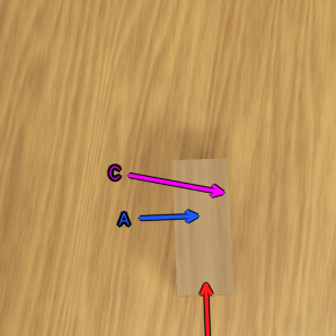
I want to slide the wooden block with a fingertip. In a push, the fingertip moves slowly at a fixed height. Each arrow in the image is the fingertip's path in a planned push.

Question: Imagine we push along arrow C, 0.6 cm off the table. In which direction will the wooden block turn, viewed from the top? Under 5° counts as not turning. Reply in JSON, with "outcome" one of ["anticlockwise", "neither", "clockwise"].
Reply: {"outcome": "clockwise"}
